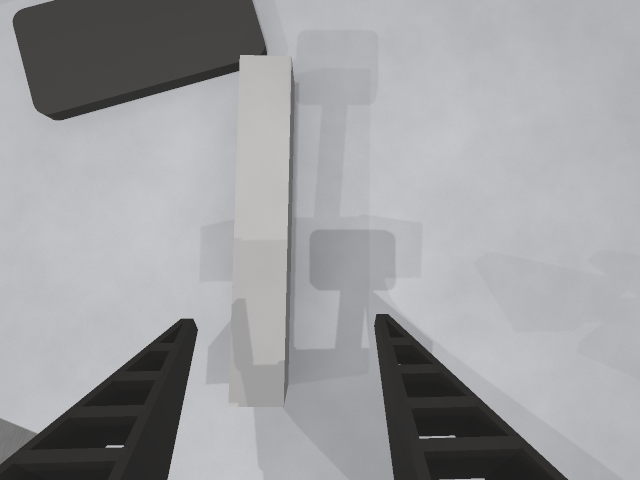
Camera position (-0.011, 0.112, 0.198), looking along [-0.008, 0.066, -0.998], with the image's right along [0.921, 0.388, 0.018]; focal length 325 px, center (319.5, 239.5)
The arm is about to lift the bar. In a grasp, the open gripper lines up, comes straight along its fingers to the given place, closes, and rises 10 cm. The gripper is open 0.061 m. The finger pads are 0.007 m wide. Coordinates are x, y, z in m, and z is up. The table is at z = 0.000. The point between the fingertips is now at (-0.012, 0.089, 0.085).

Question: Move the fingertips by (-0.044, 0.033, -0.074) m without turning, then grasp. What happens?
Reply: It's held firmly, and lifts cleanly.

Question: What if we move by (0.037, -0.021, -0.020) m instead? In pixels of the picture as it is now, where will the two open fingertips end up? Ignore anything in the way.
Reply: (277, 400) and (430, 396)

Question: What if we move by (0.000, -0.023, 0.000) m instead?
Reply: (167, 388) and (349, 383)

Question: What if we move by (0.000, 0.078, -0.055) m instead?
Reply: (295, 164) and (411, 163)

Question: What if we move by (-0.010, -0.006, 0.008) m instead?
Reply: (148, 333) and (341, 329)
